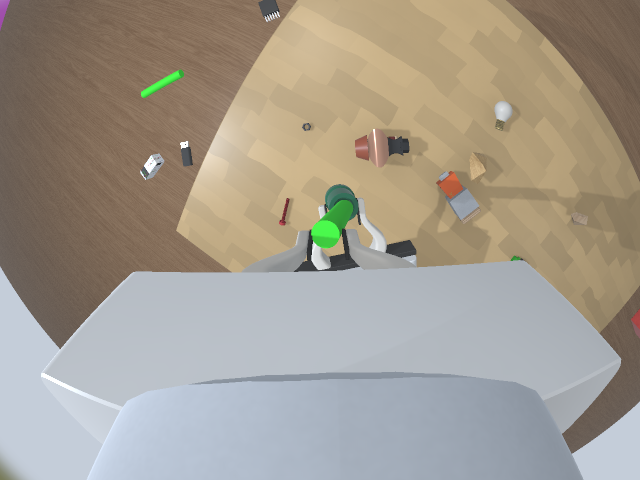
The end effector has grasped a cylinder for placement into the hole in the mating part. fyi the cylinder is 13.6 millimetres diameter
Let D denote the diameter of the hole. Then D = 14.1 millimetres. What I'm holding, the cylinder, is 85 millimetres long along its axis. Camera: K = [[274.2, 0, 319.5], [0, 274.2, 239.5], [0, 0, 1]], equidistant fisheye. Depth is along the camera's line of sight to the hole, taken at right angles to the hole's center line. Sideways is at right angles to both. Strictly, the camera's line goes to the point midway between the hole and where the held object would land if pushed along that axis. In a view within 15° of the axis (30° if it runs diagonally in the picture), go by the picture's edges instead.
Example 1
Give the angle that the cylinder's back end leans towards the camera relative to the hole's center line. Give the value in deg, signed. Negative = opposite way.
11

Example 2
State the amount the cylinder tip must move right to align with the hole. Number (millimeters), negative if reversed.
0.0

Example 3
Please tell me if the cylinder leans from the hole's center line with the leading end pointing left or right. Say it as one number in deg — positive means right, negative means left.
9

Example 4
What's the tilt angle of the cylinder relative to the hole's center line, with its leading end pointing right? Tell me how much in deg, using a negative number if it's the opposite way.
9
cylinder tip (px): [344, 208]
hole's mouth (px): [343, 207]
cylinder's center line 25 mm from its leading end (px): [340, 213]
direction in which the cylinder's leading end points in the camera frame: [0.19, -0.25, 0.95]
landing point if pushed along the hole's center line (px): [344, 207]
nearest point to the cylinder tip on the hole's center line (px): [344, 208]
